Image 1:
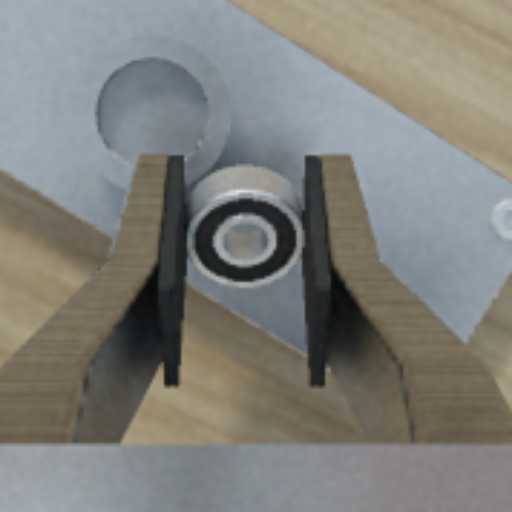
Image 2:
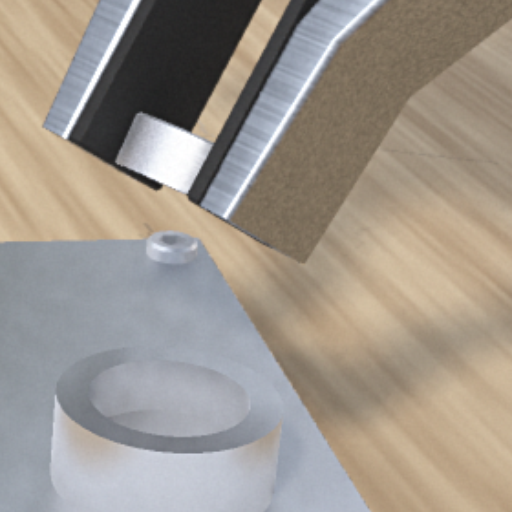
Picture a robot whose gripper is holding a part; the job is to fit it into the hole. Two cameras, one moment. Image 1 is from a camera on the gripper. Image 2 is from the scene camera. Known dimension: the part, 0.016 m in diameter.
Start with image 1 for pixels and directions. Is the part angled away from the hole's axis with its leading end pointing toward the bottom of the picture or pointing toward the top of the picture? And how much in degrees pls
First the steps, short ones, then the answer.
Leading end at (243, 215)
10 mm back along its center line: (246, 259)
If it were straight, that would be at (247, 223)
The difference has a component of 37.5 px toward the bottom of the picture
At about 7.77 px/mm, that's 37.5 / 7.77 = 4.8 mm
Its rear end leans asin(4.8 / 10) = 29° that way, so its leading end points toward the top of the picture
So: 29 degrees up
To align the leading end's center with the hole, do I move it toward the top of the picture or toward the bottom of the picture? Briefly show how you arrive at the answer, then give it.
Leading end at (243, 215), hole at (152, 114)
Gap along the axis ≈ 15.4 mm
Pushed straight in, it lands at (239, 204)
Its miss has a component of 89.7 px toward the bottom of the picture
Scale that way ≈ 6.68 px/mm
Offset = 89.7 / 6.68 = 13.4 mm
So: up
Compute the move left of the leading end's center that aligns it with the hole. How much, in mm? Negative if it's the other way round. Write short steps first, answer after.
Leading end at (243, 215), hole at (152, 114)
Gap along the axis ≈ 15.4 mm
Pushed straight in, it lands at (239, 204)
Its miss has a component of 86.3 px right
Scale that way ≈ 6.69 px/mm
Offset = 86.3 / 6.69 = 12.9 mm
So: 12.9
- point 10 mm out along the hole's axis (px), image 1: (149, 115)
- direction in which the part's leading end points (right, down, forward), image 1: [-0.04, -0.56, 0.83]
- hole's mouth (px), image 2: (169, 397)
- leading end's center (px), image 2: (182, 192)
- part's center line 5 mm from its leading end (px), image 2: (200, 150)
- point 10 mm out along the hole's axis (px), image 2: (177, 309)
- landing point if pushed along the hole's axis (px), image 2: (170, 319)
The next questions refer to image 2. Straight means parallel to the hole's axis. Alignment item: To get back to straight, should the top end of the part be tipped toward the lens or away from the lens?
The top end should be tipped 22° toward the lens.
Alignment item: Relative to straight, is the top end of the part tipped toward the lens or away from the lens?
The top end is tipped 22° away from the lens.
